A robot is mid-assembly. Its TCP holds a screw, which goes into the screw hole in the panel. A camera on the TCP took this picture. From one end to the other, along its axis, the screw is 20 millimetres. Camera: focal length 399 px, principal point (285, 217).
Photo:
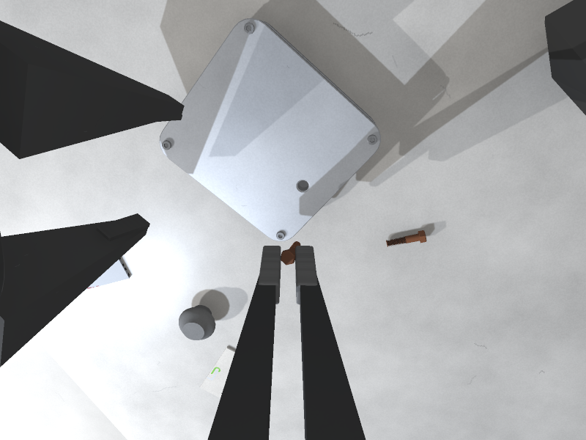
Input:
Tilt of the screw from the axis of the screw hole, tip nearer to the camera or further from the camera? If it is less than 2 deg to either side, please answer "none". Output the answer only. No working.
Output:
further

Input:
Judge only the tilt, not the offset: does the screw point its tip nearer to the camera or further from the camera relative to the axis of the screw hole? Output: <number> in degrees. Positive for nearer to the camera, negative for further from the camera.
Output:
-9

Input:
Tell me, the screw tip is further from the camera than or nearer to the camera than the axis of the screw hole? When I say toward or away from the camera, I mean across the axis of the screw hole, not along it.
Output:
further

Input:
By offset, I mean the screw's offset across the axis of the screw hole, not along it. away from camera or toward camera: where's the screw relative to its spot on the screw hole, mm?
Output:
away from camera, 29 mm

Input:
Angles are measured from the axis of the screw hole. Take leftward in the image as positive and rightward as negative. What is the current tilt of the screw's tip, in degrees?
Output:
-10°

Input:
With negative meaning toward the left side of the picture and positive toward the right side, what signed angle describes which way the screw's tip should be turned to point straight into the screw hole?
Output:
-10°

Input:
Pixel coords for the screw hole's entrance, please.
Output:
(303, 186)

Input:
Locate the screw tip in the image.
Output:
(297, 244)

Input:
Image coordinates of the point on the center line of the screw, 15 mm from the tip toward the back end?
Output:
(290, 254)

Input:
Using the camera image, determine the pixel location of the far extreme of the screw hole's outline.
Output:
(302, 191)

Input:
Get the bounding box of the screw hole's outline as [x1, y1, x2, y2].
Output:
[297, 180, 308, 191]

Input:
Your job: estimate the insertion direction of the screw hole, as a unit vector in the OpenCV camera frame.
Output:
[0.10, -0.40, 0.91]

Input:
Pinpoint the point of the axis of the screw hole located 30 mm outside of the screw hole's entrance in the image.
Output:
(298, 210)

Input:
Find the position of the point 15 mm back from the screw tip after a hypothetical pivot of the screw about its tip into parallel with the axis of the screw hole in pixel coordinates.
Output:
(294, 260)

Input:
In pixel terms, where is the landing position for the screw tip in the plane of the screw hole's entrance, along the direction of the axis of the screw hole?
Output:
(297, 239)
